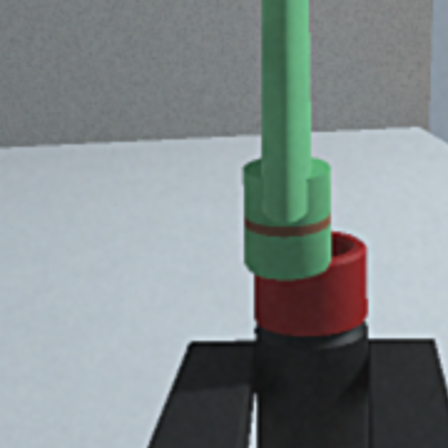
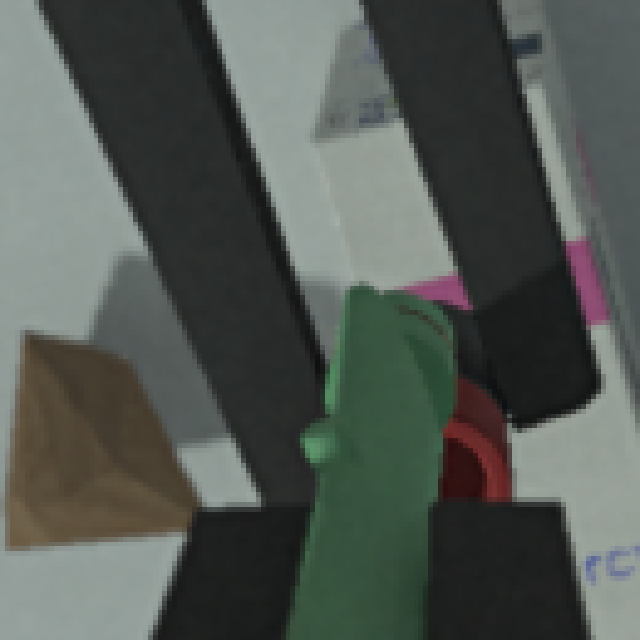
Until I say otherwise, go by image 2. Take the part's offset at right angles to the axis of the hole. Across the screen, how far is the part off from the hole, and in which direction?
2.2 mm to the left
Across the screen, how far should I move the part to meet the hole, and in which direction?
2.2 mm to the right
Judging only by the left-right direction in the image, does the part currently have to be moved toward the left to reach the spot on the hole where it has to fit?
No
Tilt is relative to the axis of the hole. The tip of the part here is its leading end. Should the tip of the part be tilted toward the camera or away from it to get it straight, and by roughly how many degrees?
Toward the camera, 2°
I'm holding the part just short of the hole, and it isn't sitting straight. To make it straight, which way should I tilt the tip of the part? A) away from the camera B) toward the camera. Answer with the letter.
B
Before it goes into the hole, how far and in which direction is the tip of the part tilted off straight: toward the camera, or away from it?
2° away from the camera
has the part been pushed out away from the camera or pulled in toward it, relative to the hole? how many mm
pulled in toward the camera, 10.8 mm
